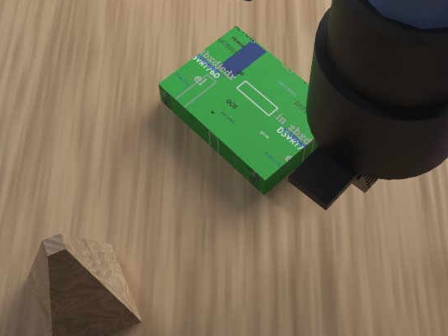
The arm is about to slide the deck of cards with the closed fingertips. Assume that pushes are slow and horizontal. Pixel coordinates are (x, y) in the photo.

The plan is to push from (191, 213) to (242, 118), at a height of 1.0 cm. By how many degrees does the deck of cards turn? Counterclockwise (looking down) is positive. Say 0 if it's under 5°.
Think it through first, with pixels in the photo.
In the photo, it goes mostly up.
The center of mass is at (249, 106).
The push's line passes through the center of mass.
Pushing up, through the center of mass, slides it with almost no turn.
Answer: 0
